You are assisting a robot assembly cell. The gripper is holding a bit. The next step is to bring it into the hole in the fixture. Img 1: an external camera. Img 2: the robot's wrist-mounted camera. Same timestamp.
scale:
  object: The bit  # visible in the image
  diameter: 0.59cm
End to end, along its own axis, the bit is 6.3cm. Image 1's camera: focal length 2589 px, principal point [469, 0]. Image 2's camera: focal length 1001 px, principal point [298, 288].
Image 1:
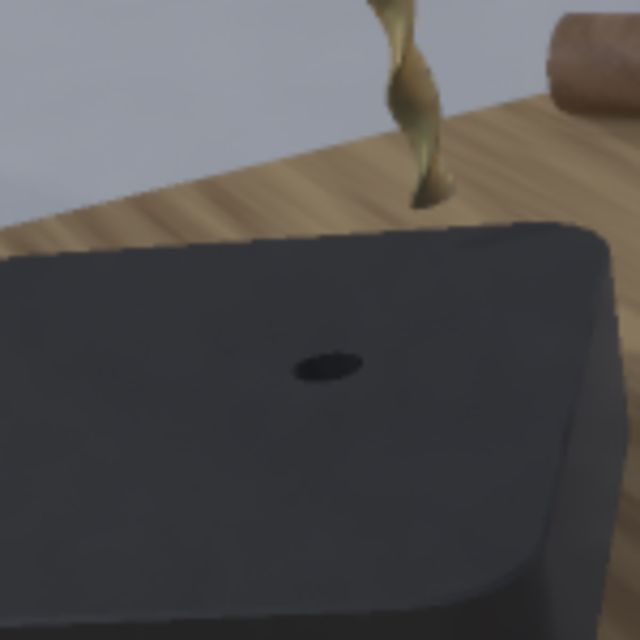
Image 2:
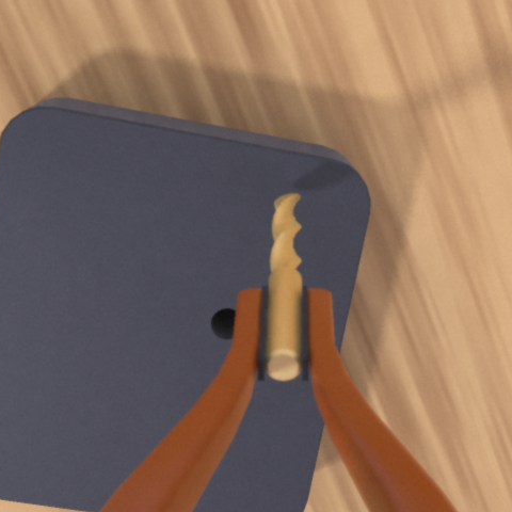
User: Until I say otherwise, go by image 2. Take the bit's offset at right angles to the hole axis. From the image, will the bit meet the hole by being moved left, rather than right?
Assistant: Yes

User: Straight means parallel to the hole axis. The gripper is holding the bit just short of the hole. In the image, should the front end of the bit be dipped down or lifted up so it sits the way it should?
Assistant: down

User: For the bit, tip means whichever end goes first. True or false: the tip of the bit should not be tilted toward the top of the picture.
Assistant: True

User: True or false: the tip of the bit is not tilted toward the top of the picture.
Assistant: False

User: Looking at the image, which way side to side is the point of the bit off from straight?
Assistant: Right

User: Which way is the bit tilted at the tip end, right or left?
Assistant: Right

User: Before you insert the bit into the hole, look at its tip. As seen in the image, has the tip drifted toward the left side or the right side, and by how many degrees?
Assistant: The right side, 4 degrees

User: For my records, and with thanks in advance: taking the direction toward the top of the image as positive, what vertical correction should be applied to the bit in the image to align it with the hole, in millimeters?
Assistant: -29.0 mm
